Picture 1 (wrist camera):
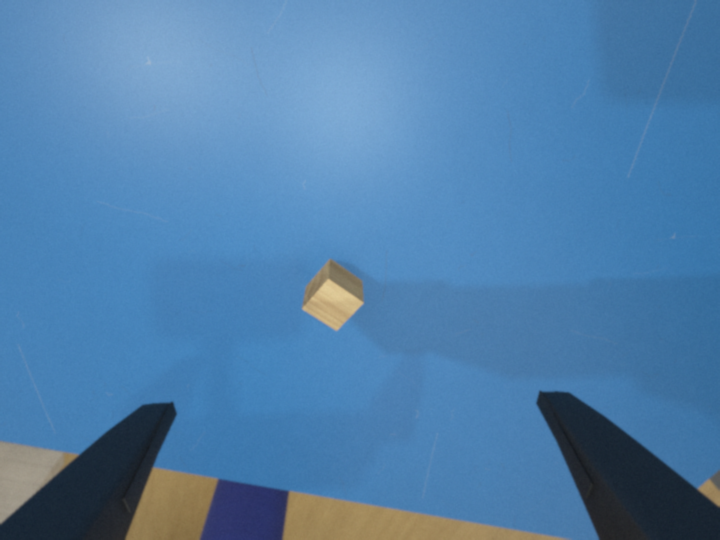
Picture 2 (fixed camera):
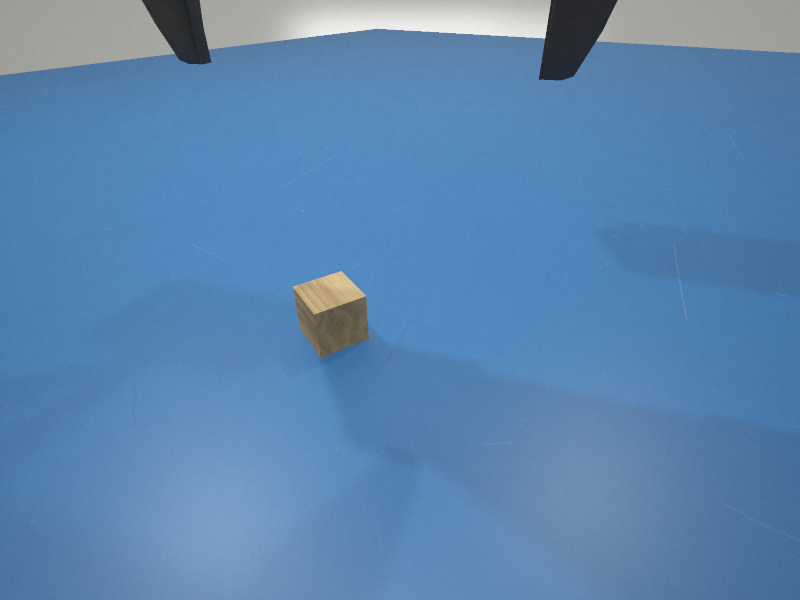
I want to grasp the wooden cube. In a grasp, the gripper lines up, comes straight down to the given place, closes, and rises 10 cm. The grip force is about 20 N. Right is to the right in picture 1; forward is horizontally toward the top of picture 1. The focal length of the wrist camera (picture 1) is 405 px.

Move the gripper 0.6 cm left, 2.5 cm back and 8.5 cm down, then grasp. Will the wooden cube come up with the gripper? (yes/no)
no
